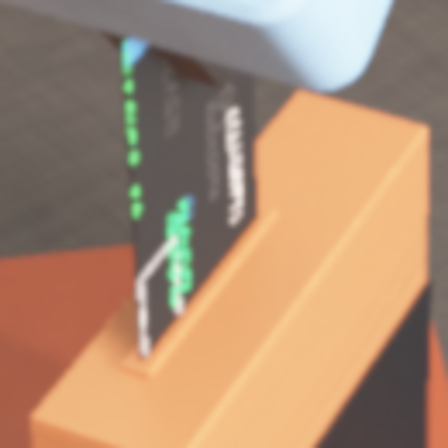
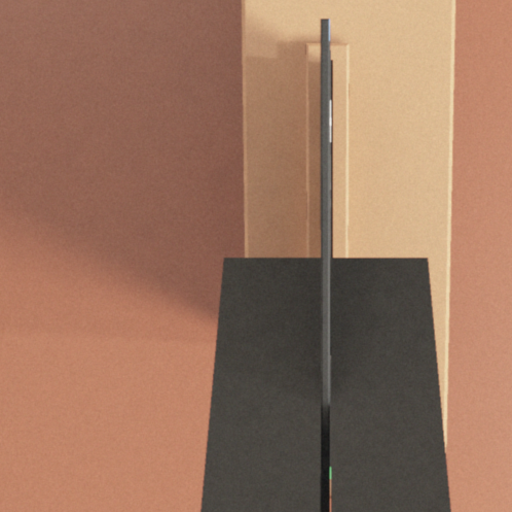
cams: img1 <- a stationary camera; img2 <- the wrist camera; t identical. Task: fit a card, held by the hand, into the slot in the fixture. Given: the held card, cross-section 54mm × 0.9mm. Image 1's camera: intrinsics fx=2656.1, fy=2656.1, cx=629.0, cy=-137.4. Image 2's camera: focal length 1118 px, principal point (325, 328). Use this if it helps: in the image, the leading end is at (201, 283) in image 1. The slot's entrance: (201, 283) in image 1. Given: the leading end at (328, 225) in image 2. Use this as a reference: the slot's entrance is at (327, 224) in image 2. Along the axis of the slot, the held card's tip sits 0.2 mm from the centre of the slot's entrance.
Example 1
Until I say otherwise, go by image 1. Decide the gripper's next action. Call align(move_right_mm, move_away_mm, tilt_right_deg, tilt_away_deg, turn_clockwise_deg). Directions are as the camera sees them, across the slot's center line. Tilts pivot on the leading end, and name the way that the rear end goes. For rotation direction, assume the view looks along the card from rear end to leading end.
align(0.0, 0.2, 0, 0, 0)

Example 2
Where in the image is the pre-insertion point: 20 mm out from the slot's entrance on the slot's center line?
(198, 215)

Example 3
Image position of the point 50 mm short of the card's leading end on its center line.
(193, 109)

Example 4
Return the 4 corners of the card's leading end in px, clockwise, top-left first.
(252, 216), (256, 217), (147, 355), (143, 354)

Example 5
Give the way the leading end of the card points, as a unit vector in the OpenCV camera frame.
[-0.05, 0.84, 0.54]

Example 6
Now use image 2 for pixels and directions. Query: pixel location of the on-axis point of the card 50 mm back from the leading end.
(326, 262)

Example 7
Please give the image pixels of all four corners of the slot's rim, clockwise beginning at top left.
(321, 62), (333, 62), (332, 378), (322, 378)

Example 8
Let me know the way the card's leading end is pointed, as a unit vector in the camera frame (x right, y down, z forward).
[0.01, -0.18, 0.98]

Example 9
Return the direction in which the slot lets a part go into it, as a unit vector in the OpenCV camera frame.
[0.00, -0.18, 0.98]

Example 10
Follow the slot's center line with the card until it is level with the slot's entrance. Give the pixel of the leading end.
(328, 225)

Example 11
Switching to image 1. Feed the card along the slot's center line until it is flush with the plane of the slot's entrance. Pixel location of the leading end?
(201, 284)

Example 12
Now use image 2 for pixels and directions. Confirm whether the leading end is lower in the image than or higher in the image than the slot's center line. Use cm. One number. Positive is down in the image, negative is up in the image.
0.02

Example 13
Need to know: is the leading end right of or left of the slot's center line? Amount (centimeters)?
Right, 0.01 cm
